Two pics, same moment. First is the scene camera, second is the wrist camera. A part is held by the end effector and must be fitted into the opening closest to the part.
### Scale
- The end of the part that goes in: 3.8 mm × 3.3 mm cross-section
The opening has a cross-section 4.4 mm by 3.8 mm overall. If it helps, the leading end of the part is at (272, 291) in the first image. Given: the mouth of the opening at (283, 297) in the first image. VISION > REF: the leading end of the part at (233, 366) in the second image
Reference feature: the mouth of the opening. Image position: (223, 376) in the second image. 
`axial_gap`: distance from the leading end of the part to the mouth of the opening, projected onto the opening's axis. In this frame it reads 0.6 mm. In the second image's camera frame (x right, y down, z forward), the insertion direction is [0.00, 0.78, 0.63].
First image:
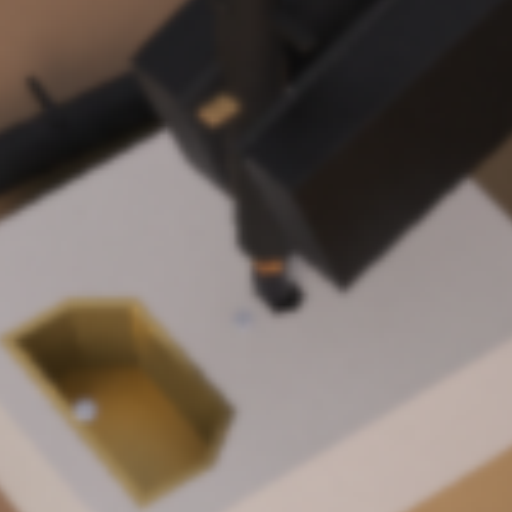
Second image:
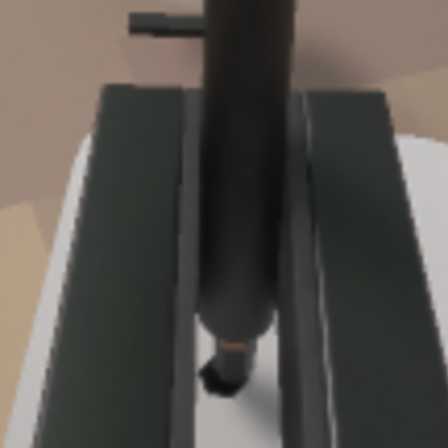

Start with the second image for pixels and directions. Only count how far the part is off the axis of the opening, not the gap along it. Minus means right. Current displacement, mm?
-1 mm
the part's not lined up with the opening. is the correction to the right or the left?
to the left
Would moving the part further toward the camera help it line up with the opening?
Yes
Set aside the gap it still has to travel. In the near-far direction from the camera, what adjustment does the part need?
Move it nearer the camera.
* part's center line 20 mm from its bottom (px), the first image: (260, 159)
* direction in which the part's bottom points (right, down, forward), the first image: [0.02, 0.64, 0.77]
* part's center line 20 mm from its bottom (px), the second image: (240, 225)
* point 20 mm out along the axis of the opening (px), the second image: (228, 236)
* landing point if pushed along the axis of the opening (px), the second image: (233, 370)
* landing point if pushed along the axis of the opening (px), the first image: (272, 295)
